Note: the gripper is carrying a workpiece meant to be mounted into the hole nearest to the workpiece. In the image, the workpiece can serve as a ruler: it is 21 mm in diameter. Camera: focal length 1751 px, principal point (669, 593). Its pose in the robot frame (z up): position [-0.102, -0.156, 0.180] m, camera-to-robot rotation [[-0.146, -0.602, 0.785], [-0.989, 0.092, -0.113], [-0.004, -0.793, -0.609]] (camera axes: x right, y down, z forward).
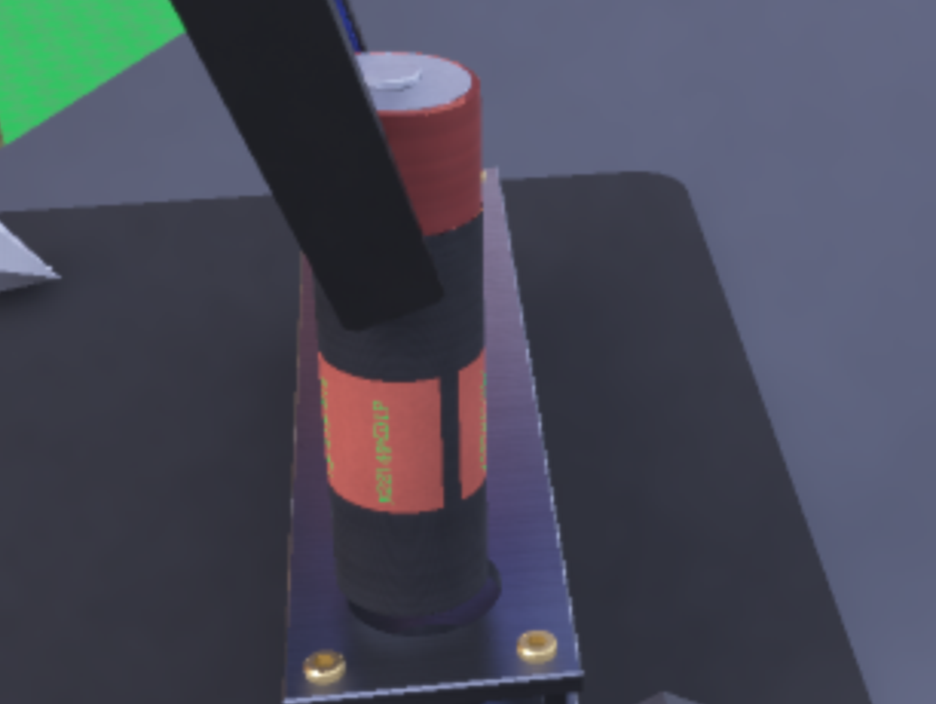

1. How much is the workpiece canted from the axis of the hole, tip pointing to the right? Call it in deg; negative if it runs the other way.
-3

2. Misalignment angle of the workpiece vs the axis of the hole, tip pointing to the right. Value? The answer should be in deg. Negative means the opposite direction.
-3

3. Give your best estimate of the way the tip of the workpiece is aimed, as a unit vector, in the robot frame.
[-0.02, 0.06, -1.00]
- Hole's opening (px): (424, 587)
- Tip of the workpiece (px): (412, 574)
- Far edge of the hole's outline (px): (419, 543)
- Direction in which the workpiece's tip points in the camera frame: [-0.05, 0.81, 0.58]
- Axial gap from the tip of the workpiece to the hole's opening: 3 mm
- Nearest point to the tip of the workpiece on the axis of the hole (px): (422, 573)
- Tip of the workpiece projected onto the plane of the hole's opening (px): (414, 589)
